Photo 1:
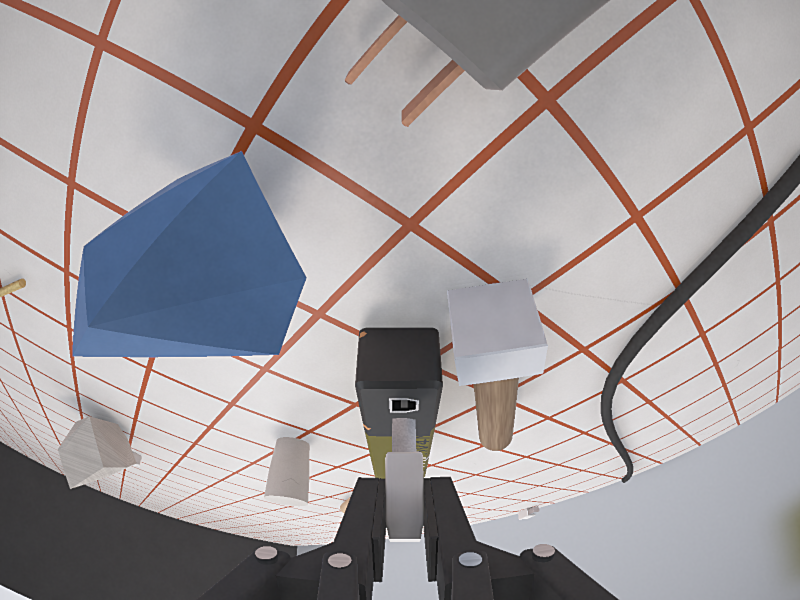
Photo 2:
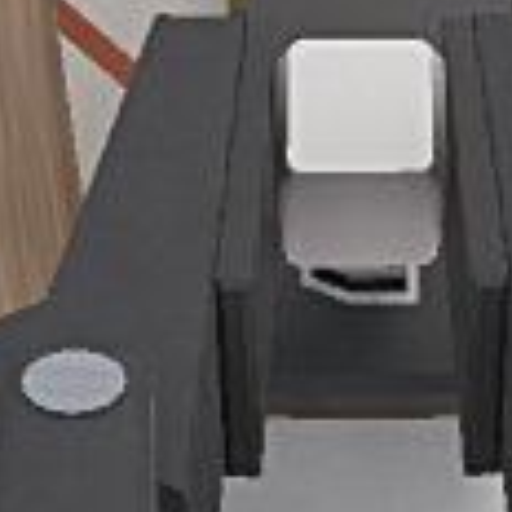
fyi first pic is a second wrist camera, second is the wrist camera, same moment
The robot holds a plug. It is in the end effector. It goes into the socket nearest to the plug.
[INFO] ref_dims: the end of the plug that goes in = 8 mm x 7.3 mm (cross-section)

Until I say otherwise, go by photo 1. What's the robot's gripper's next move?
It's lined up and straight, so slide it straight in.
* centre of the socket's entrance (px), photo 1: (404,405)
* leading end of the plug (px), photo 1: (403,422)
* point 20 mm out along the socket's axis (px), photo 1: (404,462)
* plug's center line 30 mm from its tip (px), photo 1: (404,513)
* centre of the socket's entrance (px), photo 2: (360,244)
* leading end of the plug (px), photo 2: (361,230)
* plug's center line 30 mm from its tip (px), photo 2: (360,139)
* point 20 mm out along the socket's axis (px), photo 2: (359,193)
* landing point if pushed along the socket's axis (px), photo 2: (361,245)
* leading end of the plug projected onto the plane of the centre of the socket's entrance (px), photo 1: (403,405)
